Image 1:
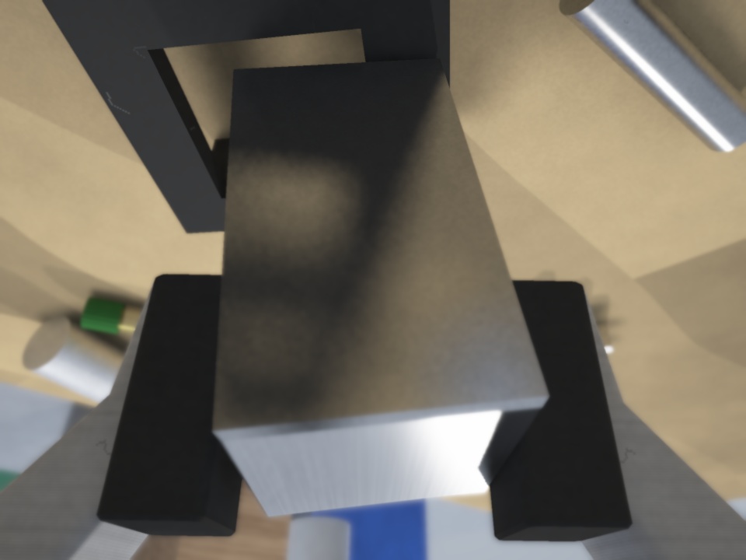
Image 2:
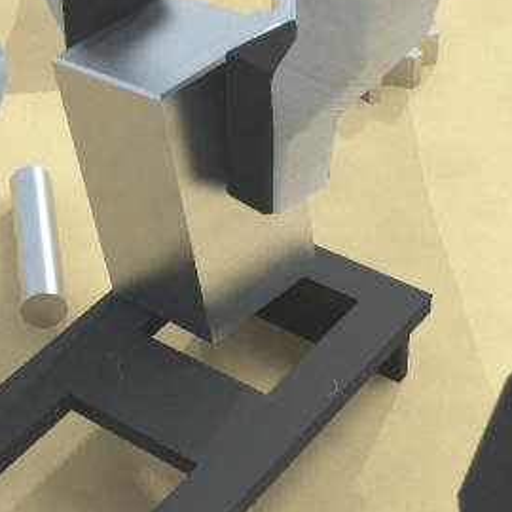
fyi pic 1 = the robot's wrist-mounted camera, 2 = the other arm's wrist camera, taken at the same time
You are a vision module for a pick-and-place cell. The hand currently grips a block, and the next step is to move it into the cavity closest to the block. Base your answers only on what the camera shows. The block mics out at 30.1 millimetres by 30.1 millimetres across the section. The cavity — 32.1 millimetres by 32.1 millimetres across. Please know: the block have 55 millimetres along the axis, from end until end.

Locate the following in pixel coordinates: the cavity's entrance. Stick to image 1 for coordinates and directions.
[279, 127]

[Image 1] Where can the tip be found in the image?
[341, 142]

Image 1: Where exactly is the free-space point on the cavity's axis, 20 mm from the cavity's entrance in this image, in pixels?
[263, 216]

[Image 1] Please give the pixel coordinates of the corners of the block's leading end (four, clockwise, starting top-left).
[239, 70], [433, 60], [418, 196], [267, 207]

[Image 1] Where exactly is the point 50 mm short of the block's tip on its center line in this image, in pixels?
[376, 428]

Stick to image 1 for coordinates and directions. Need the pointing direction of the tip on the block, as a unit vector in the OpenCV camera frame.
[-0.11, -0.81, 0.58]

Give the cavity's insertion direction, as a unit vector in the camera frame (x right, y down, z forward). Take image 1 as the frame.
[0.02, -0.82, 0.57]

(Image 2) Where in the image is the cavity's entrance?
[249, 315]

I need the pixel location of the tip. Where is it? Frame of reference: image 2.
[214, 282]

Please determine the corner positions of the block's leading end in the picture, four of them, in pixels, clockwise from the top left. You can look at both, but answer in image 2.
[118, 294], [215, 226], [312, 269], [213, 344]

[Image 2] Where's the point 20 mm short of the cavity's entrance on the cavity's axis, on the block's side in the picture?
[244, 239]

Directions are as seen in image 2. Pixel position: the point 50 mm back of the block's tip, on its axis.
[169, 64]

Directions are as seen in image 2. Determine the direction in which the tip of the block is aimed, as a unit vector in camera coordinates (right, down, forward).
[0.17, 0.76, 0.63]

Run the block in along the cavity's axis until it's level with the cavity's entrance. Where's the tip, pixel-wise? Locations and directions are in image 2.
[215, 290]

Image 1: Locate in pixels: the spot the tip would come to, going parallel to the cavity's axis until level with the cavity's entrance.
[341, 132]

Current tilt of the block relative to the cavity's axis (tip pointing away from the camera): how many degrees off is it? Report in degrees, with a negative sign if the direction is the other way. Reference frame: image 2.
-5

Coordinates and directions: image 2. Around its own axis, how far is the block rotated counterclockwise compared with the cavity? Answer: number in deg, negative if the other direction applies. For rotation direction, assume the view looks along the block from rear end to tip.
-8

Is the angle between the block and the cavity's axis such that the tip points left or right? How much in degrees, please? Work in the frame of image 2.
Right, 6°

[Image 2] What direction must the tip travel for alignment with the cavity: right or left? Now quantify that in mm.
Right, 6.5 mm

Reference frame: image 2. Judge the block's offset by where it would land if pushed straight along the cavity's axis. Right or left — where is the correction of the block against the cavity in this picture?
Right

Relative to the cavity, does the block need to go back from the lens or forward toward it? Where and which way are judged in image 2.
Forward toward the lens, 8.3 mm.

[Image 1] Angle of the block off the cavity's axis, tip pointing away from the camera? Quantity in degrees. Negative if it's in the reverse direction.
2

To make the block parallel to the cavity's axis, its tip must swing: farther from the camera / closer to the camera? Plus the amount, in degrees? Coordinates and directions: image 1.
Closer, 2°
